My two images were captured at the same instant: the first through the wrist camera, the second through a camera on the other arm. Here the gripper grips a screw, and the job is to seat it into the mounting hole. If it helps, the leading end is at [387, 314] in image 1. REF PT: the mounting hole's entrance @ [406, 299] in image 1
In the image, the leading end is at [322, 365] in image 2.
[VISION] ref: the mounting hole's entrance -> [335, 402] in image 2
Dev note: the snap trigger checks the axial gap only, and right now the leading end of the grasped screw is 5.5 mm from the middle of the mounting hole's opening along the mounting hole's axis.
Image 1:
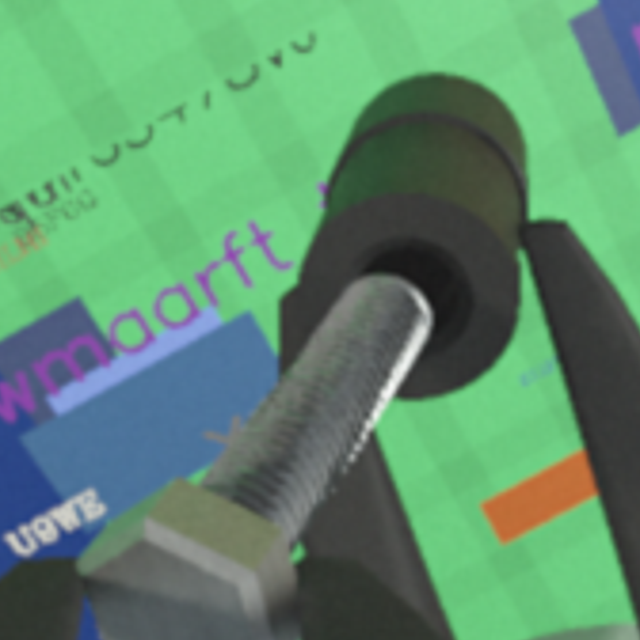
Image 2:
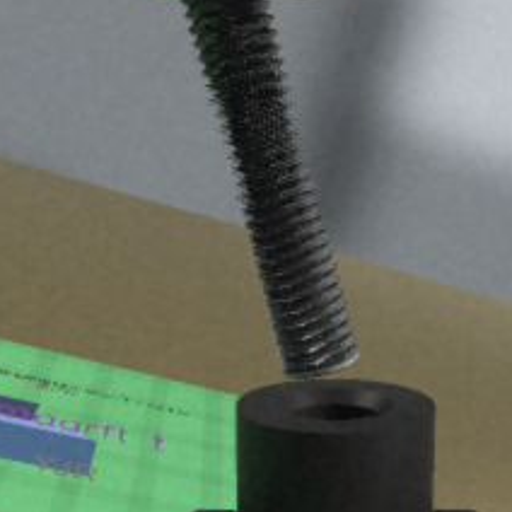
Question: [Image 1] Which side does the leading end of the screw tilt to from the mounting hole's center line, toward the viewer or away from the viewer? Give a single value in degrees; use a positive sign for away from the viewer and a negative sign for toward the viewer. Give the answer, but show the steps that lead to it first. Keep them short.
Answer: Leading end at [387, 314]
50 mm back along its center line: [230, 539]
If it were straight, that would be at [342, 503]
The difference has a component of 70.0 px away from the viewer
At about 8.99 px/mm, that's 70.0 / 8.99 = 7.8 mm
Its back end leans asin(7.8 / 50) = 9° that way, so its leading end points toward the viewer
Answer: -9
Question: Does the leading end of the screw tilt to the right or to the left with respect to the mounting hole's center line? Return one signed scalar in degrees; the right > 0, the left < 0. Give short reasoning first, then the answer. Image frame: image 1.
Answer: Leading end at [387, 314]
50 mm back along its center line: [230, 539]
If it were straight, that would be at [342, 503]
The difference has a component of 103.0 px to the left
At about 10.43 px/mm, that's 103.0 / 10.43 = 9.9 mm
Its back end leans asin(9.9 / 50) = 11° that way, so its leading end points to the right
Answer: +11
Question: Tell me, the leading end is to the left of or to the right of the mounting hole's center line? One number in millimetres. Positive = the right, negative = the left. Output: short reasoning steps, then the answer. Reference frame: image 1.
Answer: Leading end at [387, 314], mounting hole at [406, 299]
Gap along the axis ≈ 5.5 mm
Pushed straight in, it lands at [390, 299]
Its miss has a component of 15.3 px to the left
Scale that way ≈ 7.69 px/mm
Offset = 15.3 / 7.69 = 2.0 mm
Answer: -2.0
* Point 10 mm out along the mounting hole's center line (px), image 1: [400, 327]
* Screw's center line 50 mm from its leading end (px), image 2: [229, 17]
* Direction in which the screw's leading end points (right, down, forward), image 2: [0.24, 0.95, 0.21]
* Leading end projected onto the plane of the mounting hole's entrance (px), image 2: [321, 401]
